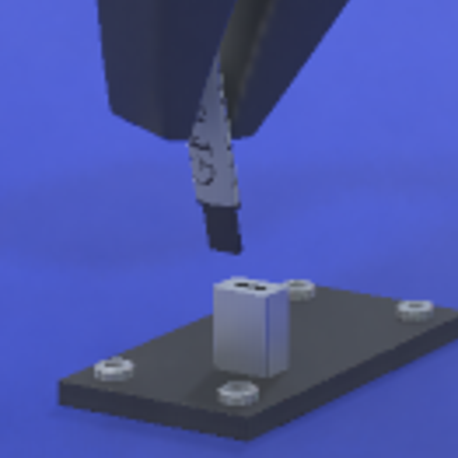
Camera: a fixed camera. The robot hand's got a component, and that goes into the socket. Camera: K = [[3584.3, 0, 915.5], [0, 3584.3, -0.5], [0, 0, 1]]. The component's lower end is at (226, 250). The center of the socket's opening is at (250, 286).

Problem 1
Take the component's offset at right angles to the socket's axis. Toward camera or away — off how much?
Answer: 11.9 mm toward the camera.

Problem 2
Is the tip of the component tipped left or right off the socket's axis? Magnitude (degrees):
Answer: 7° right

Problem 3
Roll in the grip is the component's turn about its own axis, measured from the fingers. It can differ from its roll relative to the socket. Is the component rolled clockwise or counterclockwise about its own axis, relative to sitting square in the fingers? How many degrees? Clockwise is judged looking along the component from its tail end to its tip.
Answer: Can't tell exactly from this view: somewhere between 32° clockwise and 12° counterclockwise. I'd look again from closer, or from another side.

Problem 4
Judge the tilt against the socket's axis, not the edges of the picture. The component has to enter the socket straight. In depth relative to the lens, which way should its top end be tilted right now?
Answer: Away from the lens

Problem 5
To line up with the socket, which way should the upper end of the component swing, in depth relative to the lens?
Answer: Away from the lens

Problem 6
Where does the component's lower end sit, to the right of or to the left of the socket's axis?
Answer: left

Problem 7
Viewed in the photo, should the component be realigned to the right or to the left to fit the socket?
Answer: Right

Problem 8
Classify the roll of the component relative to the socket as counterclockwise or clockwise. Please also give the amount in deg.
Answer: Can't tell exactly from this view: probably between 29° clockwise and 15° counterclockwise. I'd look again from closer, or from another side.

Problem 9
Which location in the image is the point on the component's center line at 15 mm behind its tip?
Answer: (210, 151)

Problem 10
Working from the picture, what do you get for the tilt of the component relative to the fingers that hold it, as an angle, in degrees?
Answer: 27

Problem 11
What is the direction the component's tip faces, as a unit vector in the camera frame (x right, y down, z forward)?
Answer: [0.05, 0.90, 0.43]

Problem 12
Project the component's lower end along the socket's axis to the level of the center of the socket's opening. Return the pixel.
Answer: (227, 312)
